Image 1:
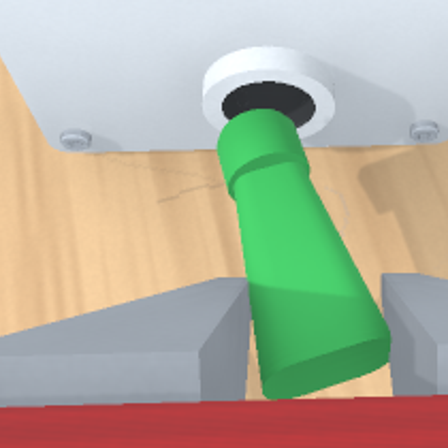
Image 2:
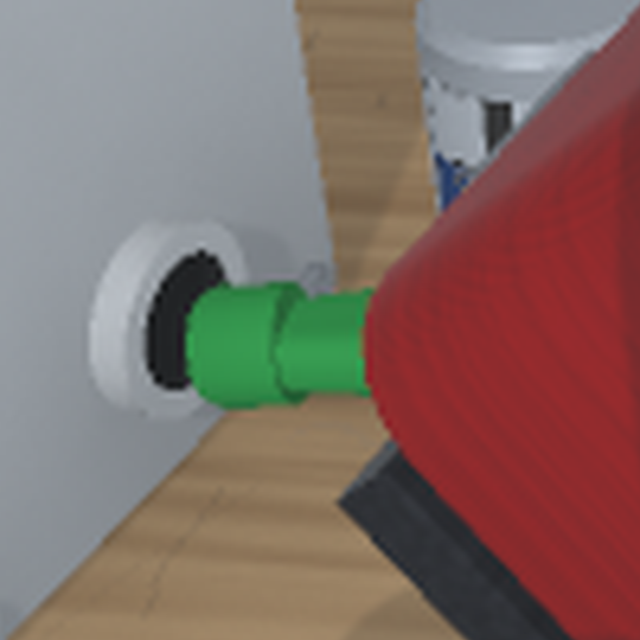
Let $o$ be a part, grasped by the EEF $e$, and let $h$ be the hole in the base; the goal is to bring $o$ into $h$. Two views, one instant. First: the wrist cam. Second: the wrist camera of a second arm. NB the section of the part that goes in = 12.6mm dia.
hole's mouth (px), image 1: (268, 108)
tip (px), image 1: (254, 132)
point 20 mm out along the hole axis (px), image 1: (266, 225)
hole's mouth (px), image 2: (188, 321)
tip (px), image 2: (209, 347)
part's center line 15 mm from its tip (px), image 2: (349, 341)
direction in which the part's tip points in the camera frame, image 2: [-0.98, 0.05, 0.19]
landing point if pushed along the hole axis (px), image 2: (176, 339)
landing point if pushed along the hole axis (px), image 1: (254, 111)

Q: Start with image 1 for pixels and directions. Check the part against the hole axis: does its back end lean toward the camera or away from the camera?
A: toward

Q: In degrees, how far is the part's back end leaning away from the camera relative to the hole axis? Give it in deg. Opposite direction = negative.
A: -7.9
